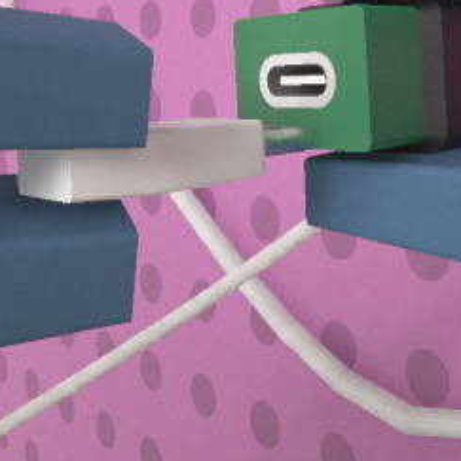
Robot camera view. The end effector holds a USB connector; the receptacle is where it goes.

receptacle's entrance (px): [296, 80]
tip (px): [286, 137]
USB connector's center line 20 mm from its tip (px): [99, 163]
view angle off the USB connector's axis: 49°
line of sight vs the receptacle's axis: 48°
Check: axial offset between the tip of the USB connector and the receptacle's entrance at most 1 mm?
yes
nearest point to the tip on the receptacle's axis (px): [294, 80]
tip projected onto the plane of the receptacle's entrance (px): [287, 137]
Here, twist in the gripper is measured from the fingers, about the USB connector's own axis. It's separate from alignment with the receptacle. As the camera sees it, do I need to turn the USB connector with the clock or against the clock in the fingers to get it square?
with
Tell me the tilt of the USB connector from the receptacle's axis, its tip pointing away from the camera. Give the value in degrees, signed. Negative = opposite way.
0
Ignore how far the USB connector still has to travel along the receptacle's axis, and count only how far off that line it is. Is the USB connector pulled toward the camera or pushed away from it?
pushed
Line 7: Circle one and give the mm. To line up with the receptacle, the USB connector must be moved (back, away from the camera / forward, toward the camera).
Forward, toward the camera, 2.2 mm
